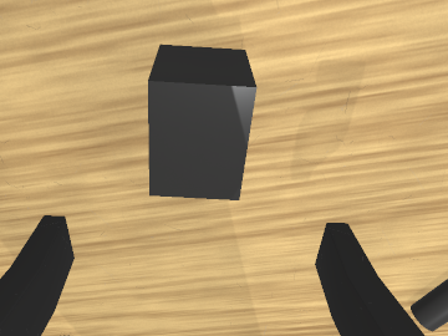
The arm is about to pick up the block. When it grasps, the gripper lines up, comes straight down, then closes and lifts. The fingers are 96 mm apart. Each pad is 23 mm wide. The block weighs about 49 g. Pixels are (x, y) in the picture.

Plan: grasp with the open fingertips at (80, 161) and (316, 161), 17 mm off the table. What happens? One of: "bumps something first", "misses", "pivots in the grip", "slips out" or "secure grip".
secure grip
